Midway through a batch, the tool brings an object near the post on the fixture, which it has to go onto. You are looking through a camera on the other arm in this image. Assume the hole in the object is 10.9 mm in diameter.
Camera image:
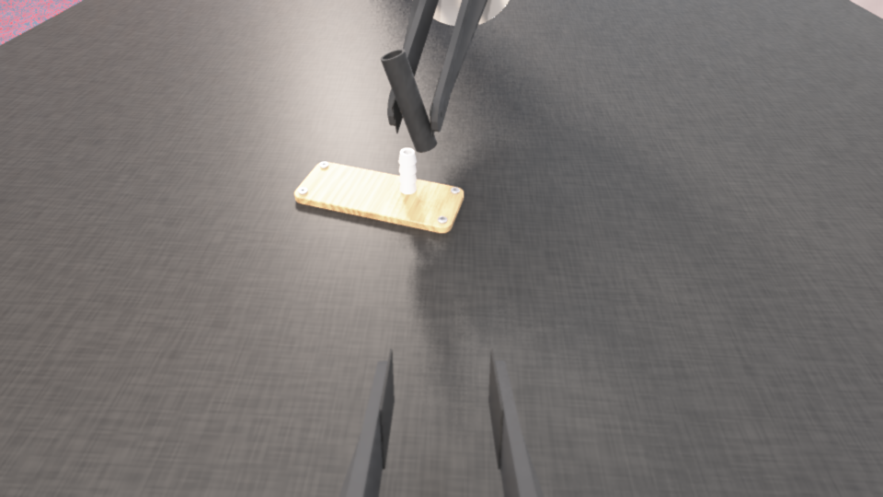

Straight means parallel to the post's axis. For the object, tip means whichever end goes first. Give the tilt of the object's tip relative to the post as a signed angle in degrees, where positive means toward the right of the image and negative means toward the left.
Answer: +19°

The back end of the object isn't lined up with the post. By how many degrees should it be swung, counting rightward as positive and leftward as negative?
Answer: +19°

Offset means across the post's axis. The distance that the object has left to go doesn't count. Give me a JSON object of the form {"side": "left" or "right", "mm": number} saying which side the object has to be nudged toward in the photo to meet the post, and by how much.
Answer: {"side": "left", "mm": 11}

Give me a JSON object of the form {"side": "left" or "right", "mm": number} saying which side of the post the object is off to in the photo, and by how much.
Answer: {"side": "right", "mm": 11}

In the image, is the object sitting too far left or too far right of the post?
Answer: Right

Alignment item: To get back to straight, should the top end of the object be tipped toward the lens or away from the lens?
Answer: The top end should be tipped 5° toward the lens.

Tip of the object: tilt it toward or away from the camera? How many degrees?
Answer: Away, 5°
